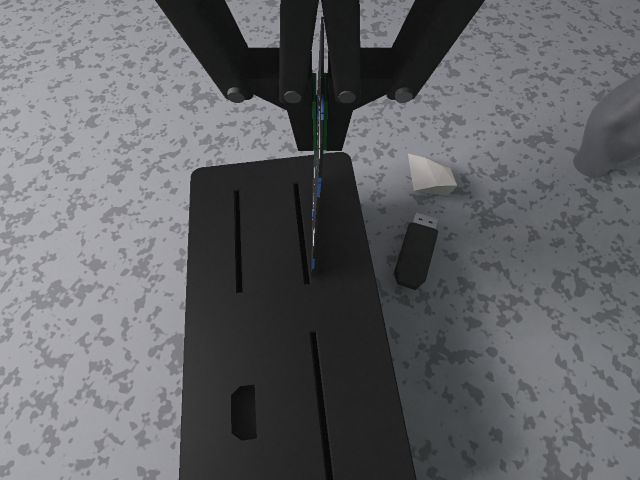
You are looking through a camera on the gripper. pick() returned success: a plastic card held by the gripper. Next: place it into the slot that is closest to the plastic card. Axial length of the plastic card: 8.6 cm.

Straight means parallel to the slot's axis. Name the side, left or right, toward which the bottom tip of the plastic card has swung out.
left
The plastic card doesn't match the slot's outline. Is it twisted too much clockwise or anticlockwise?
clockwise
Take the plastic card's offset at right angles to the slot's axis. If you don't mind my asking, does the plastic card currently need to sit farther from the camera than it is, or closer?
closer
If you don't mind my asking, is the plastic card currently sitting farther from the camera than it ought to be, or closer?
farther
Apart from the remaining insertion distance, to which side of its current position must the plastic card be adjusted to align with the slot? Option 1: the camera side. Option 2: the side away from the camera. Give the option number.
1
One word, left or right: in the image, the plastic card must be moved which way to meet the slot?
left
